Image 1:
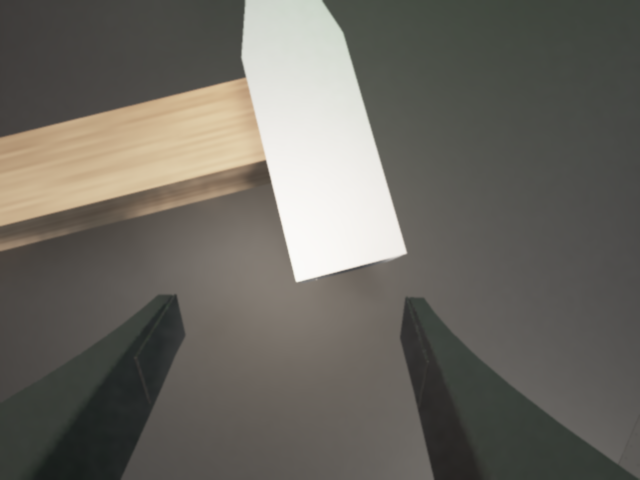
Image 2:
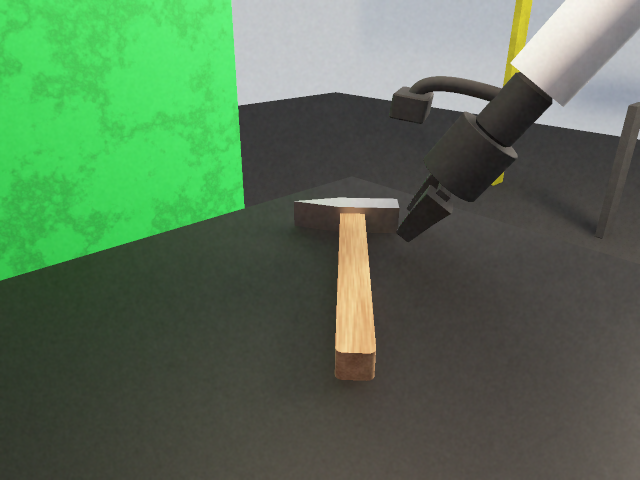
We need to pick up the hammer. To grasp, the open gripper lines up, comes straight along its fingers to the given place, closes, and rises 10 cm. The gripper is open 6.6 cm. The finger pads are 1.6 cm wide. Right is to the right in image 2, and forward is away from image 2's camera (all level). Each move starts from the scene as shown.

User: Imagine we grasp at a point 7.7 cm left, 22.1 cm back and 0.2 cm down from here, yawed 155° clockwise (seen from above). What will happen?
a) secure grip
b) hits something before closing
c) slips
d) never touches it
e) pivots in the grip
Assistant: b

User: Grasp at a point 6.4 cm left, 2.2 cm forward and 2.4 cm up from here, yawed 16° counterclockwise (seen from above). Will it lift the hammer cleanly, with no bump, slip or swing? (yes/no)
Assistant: no

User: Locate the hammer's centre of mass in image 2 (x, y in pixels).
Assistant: (355, 220)

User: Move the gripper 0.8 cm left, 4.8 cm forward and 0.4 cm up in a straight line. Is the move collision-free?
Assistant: No.
